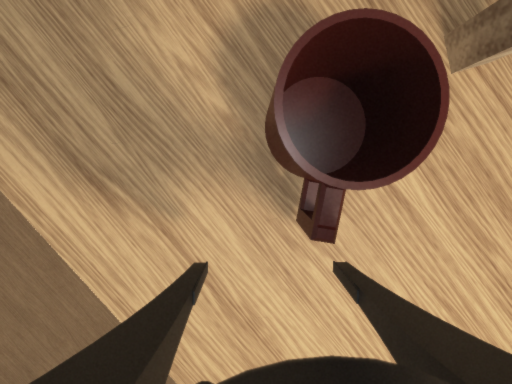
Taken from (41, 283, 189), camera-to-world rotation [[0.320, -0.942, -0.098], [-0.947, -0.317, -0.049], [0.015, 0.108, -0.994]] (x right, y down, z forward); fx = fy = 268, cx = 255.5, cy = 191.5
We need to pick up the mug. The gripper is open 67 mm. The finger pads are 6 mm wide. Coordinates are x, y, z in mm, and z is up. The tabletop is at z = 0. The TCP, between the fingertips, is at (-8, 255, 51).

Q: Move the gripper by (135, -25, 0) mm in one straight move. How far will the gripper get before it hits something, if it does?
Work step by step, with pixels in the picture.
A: Path of the gripper's tip: (270, 266) to (409, 30)
Height above the table: 51 mm to 51 mm
After 73 mm, a finger hits the mug at (281, 134).
Answer: About 73 mm
